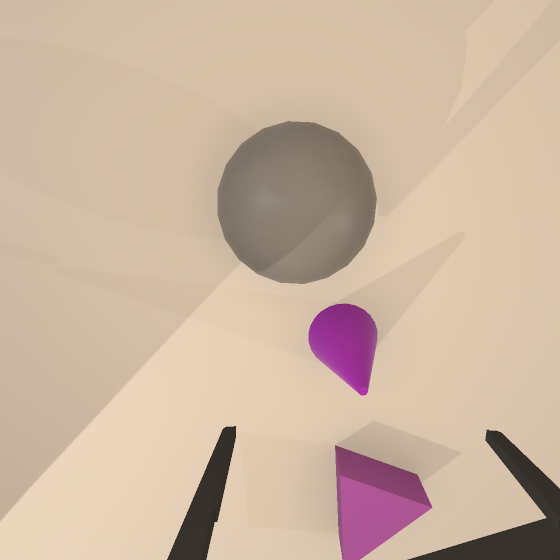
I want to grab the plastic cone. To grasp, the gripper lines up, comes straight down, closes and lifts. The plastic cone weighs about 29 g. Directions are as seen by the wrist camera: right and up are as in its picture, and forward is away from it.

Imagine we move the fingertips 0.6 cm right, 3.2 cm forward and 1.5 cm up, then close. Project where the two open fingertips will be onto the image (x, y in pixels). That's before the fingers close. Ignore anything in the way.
[255, 373] and [459, 375]

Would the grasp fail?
No

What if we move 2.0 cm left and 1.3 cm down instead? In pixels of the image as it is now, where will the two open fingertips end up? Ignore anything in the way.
[186, 463] and [435, 467]

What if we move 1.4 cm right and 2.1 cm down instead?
[270, 483] and [520, 487]

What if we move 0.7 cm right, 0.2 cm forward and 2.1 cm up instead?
[253, 376] and [501, 379]

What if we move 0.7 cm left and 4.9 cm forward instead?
[234, 393] and [421, 395]
